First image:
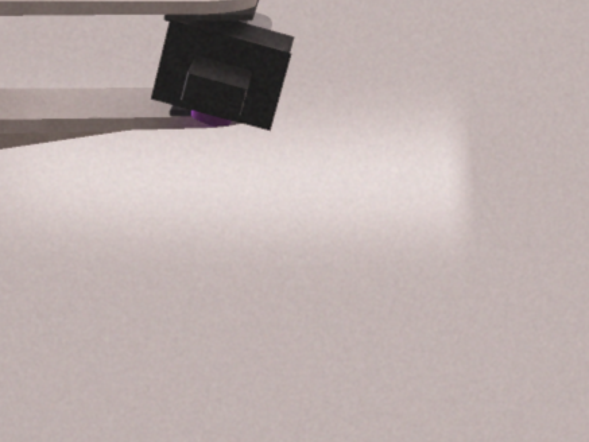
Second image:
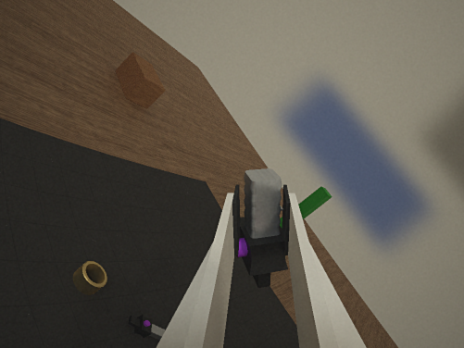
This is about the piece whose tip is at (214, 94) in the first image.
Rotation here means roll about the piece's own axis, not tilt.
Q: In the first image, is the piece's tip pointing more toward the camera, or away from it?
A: Toward
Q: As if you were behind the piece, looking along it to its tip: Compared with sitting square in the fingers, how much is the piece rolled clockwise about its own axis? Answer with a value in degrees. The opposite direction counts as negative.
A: -16
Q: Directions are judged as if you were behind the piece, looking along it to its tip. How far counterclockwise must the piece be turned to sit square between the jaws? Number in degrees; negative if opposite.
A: -16
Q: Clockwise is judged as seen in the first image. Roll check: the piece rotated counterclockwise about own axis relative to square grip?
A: No
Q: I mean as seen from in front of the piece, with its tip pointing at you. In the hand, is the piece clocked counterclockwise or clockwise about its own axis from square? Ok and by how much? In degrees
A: 16° clockwise
